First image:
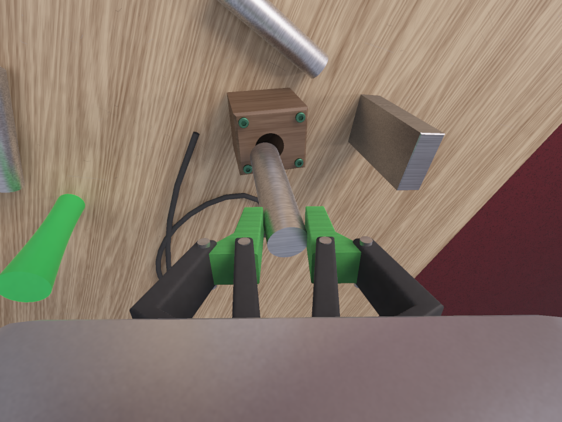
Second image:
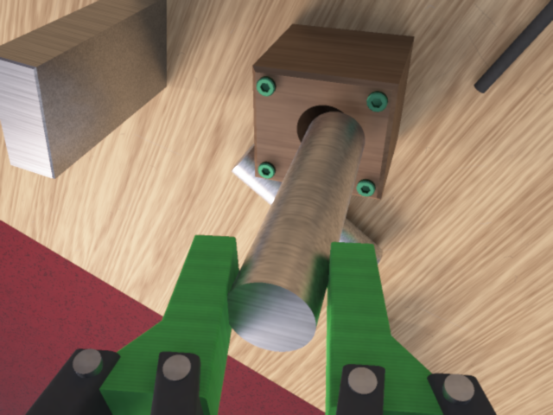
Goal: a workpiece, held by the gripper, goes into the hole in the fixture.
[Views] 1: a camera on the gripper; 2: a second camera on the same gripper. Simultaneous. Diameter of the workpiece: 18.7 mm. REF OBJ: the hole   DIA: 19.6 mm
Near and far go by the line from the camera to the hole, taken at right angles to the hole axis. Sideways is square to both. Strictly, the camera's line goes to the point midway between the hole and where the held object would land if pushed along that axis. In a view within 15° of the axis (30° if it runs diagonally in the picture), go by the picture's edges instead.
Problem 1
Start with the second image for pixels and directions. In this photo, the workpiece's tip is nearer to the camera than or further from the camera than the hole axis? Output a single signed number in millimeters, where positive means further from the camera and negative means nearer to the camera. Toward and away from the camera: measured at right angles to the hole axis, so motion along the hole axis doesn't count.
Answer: -3.7
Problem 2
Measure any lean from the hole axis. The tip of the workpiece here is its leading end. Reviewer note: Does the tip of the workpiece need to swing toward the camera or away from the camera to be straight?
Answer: The tip needs to swing 3° toward the camera.
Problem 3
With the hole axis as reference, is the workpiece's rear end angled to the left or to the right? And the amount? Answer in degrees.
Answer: Right, 2°
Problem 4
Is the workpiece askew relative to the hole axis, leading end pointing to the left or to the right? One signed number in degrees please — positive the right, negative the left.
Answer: -2
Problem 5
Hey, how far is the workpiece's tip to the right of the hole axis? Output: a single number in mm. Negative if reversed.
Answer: 4.1
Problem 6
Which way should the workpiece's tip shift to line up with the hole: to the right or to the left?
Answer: Left
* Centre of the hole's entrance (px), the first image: (269, 147)
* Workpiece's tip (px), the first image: (264, 156)
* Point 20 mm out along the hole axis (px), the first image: (276, 161)
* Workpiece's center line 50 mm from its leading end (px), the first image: (277, 202)
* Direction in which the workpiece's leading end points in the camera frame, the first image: [-0.18, -0.63, 0.76]
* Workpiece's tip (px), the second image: (335, 139)
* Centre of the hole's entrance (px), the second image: (325, 132)
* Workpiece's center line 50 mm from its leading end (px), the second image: (301, 231)
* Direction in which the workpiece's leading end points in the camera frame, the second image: [0.26, -0.55, 0.80]
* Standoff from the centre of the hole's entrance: 7.3 mm
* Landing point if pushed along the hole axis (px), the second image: (340, 128)
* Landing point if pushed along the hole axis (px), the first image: (262, 151)
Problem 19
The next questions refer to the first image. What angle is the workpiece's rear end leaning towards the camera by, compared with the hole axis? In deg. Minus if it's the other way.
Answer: -1
